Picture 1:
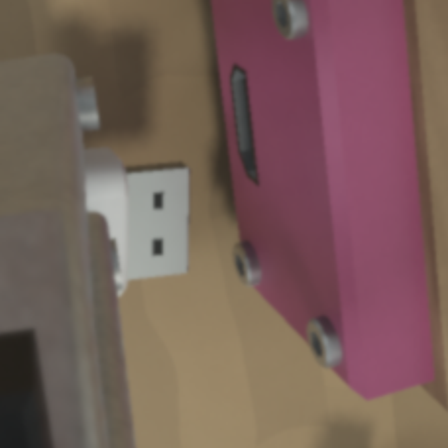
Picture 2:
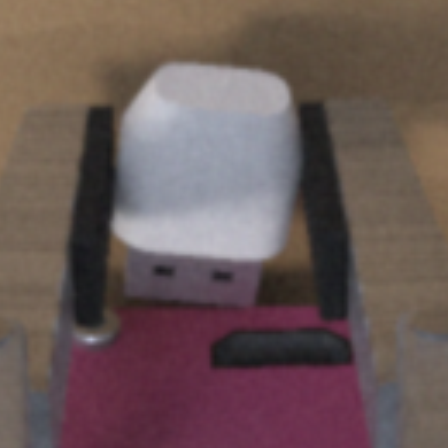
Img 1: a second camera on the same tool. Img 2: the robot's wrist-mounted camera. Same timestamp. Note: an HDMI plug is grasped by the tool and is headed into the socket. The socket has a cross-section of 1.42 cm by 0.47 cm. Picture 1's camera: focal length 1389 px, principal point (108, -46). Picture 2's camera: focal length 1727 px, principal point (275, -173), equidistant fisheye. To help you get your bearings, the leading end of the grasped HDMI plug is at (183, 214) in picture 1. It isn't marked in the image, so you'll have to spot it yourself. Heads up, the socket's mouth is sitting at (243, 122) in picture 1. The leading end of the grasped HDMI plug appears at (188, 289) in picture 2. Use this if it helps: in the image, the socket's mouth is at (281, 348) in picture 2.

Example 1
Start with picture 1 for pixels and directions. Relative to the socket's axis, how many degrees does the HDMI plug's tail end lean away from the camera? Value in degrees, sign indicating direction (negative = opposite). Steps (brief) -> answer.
If it were straight, the HDMI plug would be seen about 74° from end-on
It's seen about 71° from end-on
Its tail end leans 74 - 71 = 3° nearer to the camera, so its tip points further from the camera
=> -3
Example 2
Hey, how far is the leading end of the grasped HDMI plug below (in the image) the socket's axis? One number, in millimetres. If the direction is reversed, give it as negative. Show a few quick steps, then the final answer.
Tip at (183, 214), socket at (243, 122)
Gap along the axis ≈ 9.7 mm
Pushed straight in, it lands at (253, 196)
Its miss has a component of 74.5 px toward the bottom of the picture
Scale that way ≈ 7.82 px/mm
Offset = 74.5 / 7.82 = 9.5 mm
=> 9.5
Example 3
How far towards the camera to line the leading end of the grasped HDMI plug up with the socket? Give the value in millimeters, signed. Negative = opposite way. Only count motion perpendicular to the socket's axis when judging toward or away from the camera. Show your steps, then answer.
Picture 1: tip at (183, 214), socket at (243, 122)
Picture 2: tip at (188, 289), socket at (281, 348)
Let g be the gap along the axis, d the offset away from picture 1's camera, and s the offset downward in picture 1
s ≈ 9.5 mm
In picture 1 it looks 10.3 mm out along the axis: 0.95 g + 0.33 d - 0.01 s = 10.3
In picture 2 it looks -10.1 mm across the axis (right is positive): -0.44 d - 0.9 s = -10.1
Solving: g = 9.7 mm, d = 3.5 mm
=> 3.5
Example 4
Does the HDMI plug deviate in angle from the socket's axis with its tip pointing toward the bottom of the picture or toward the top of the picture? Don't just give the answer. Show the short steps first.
Tip at (183, 214)
10 mm back along its center line: (109, 222)
If it were straight, that would be at (110, 233)
The difference has a component of 11.1 px toward the top of the picture
At about 8.05 px/mm, that's 11.1 / 8.05 = 1.4 mm
Its tail end leans asin(1.4 / 10) = 8° that way, so its tip points toward the bottom of the picture
=> Down
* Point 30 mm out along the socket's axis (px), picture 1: (19, 176)
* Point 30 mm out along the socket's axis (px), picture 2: (283, 136)
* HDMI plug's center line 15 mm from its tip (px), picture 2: (206, 182)
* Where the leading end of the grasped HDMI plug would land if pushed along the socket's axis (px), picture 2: (190, 352)
